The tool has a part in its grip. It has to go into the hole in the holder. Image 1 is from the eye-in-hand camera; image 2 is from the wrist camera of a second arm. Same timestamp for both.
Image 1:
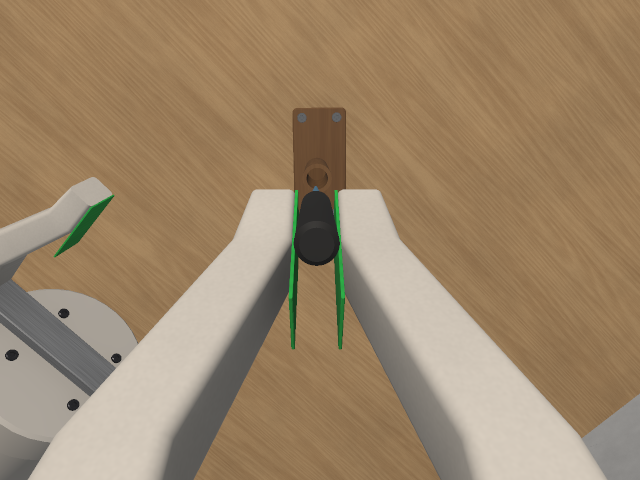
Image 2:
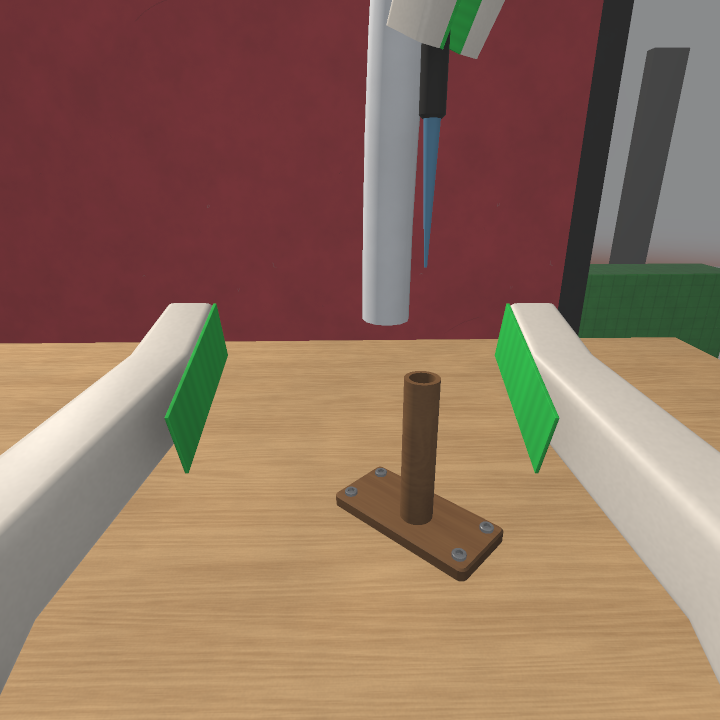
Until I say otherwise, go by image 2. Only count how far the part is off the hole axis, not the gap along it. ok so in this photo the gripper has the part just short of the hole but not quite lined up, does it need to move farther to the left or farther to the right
farther to the right

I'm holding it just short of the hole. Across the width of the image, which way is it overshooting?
To the left.
